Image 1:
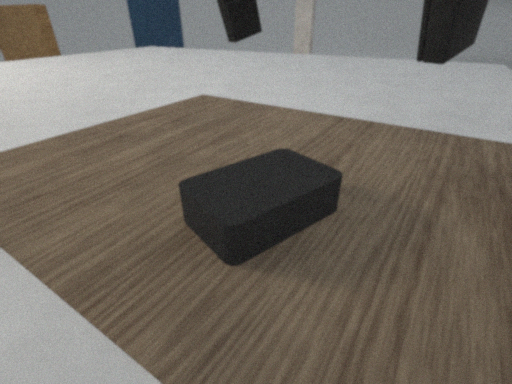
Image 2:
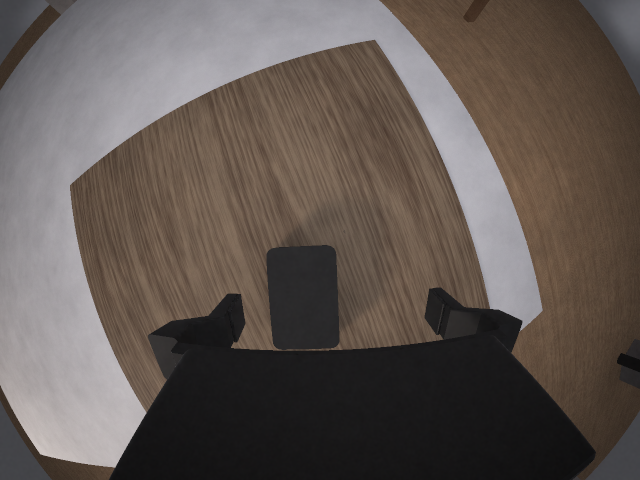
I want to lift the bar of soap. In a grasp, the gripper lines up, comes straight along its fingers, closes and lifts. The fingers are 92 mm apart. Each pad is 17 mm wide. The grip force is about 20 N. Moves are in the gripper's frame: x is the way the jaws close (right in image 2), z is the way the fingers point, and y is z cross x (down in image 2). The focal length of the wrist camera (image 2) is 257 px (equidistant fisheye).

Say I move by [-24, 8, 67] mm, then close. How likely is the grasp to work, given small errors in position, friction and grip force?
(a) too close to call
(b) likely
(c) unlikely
a

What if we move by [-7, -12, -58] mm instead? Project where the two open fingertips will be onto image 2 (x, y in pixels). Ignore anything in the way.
[169, 366] and [479, 358]

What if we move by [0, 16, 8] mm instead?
[251, 328] and [417, 322]

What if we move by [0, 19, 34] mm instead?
[260, 308] and [402, 304]

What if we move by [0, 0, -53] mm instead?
[205, 386] and [478, 371]

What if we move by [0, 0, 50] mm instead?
[262, 271] and [398, 268]

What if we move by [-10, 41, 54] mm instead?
[256, 320] and [378, 318]

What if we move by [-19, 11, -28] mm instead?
[192, 358] and [405, 359]

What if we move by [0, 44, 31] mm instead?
[264, 342] and [399, 338]
